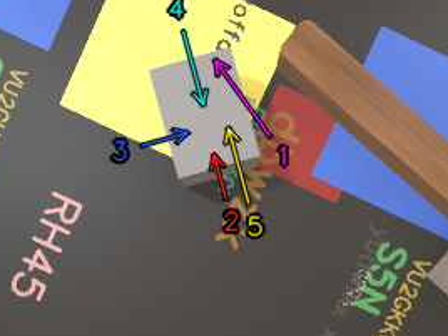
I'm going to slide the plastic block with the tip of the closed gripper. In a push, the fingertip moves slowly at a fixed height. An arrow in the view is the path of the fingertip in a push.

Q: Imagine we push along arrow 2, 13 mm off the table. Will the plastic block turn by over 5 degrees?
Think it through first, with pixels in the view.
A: The push goes from (226, 198) to (214, 155).
In the view, it goes mostly up.
The center of mass is at (206, 121).
The push's line passes through the center of mass.
Pushing up, through the center of mass, slides it with almost no turn.
Answer: No.
